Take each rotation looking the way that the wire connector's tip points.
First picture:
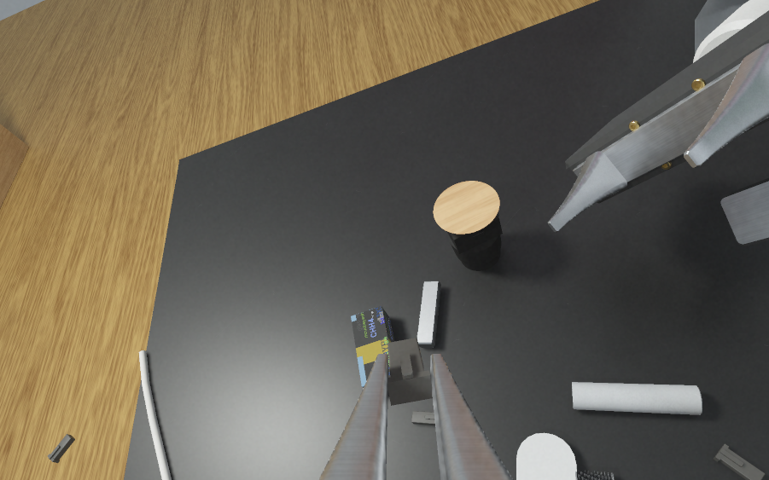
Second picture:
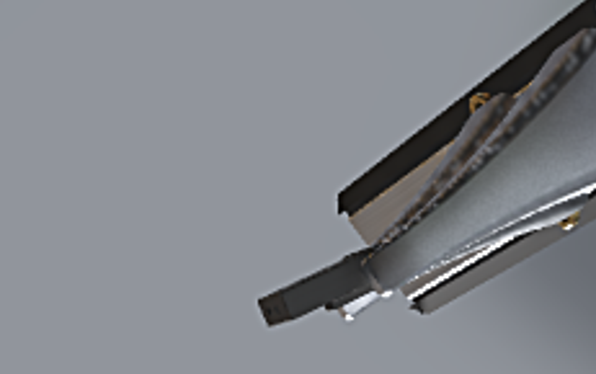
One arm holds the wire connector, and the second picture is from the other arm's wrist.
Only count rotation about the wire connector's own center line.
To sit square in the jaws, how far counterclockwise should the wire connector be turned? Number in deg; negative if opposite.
-9
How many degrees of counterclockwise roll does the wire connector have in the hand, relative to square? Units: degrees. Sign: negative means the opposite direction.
9
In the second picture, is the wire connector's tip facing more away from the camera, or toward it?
Toward
